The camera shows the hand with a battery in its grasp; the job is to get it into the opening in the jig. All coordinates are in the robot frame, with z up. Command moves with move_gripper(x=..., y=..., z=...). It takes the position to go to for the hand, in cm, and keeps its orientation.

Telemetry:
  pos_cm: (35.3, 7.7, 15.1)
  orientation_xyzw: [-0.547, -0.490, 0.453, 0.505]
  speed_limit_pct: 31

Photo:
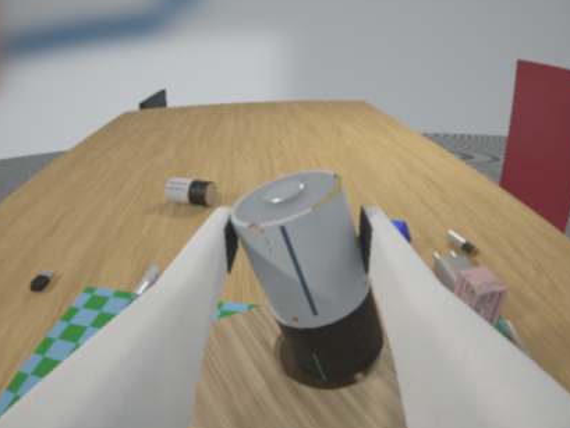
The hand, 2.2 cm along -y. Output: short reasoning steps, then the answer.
Now at (35.3, 7.7, 15.1)
Move by (0.0, -2.2, 0.0)
x: 35.3 + 0.0 = 35.3
y: 7.7 - 2.2 = 5.5
z: 15.1 + 0.0 = 15.1
Answer: move_gripper(x=35.3, y=5.5, z=15.1)

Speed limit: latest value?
31%
